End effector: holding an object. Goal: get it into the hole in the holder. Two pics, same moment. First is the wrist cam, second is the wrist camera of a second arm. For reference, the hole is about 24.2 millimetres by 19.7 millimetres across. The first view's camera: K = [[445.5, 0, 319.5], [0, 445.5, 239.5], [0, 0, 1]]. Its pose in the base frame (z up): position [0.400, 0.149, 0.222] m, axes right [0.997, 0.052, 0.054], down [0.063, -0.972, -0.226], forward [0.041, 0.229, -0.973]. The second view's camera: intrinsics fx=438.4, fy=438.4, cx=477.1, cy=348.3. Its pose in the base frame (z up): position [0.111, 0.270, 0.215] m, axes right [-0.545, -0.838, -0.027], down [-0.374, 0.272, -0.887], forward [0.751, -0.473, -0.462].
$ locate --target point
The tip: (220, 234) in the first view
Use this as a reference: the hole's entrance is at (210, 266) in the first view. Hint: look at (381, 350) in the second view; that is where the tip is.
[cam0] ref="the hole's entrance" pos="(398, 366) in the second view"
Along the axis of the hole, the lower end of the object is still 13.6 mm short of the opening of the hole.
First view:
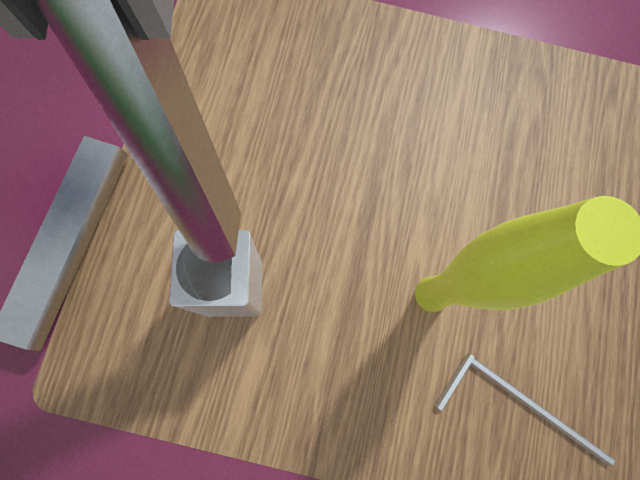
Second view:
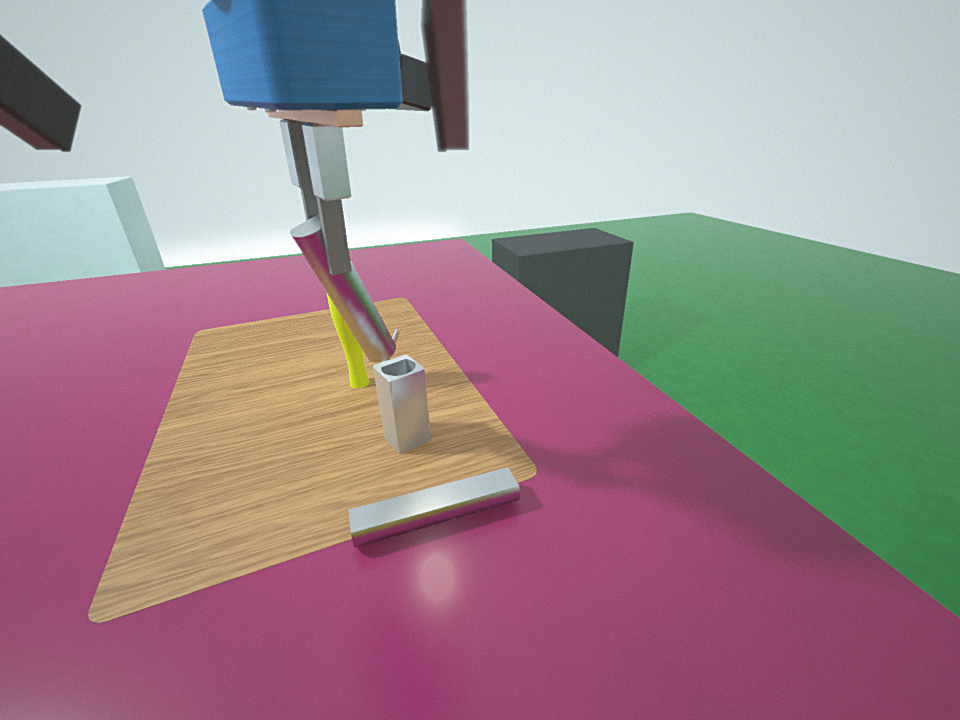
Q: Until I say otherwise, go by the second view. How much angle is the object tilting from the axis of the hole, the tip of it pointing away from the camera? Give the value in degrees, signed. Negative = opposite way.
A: 17
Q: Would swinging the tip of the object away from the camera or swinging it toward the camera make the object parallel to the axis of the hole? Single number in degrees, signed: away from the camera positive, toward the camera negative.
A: -17
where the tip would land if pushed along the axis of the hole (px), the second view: (383, 367)
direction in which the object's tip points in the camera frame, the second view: [0.22, 0.66, 0.72]
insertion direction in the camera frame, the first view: [-0.05, 0.23, 0.97]
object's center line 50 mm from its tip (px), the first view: (160, 116)
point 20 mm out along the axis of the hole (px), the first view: (198, 256)
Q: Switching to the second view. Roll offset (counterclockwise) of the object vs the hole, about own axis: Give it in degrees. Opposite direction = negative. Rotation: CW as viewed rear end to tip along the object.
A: -1
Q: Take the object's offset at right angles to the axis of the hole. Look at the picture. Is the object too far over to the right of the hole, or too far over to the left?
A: left
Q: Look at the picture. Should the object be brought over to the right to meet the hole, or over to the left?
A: right
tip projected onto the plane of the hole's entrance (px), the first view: (226, 243)
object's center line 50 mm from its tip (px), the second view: (350, 296)
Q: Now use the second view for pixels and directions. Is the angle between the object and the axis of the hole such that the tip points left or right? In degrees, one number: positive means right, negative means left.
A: 16
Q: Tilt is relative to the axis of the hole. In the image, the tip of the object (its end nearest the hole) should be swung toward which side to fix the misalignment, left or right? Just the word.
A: left
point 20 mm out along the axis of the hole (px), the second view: (395, 341)
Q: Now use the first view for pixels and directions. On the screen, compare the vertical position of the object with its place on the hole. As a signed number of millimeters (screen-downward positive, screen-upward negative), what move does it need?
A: +8.6 mm
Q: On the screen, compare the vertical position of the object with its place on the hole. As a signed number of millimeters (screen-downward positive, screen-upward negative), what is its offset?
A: -8.6 mm
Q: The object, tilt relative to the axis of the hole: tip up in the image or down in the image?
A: down
